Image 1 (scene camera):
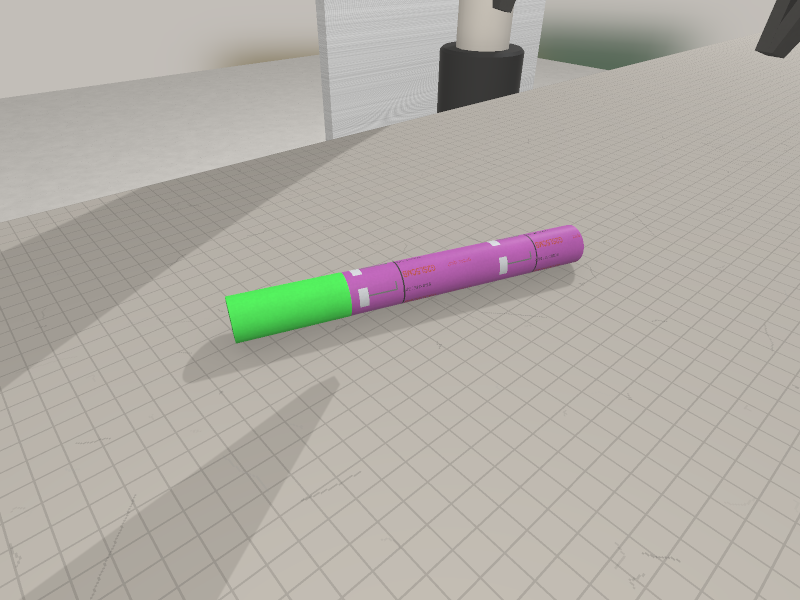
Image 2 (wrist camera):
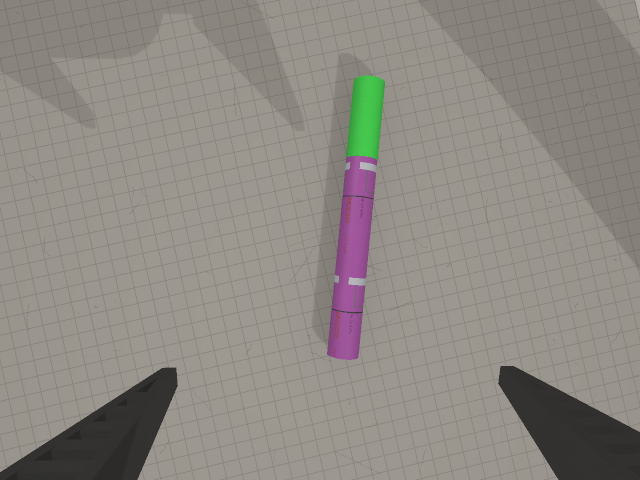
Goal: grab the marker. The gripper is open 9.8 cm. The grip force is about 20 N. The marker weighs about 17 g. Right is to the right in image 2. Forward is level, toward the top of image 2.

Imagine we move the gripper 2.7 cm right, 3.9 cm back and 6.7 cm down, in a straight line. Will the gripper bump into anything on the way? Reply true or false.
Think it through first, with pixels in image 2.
Path of the gripper's tip: (340, 375) to (385, 413)
Height above the table: 9.1 cm to 2.4 cm
Nothing is in the way.
Answer: false

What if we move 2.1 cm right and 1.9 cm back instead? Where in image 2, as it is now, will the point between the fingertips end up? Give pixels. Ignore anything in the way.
(409, 439)

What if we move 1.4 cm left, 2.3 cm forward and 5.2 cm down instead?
(298, 285)

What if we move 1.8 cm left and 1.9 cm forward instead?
(279, 313)

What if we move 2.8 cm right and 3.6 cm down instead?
(404, 346)
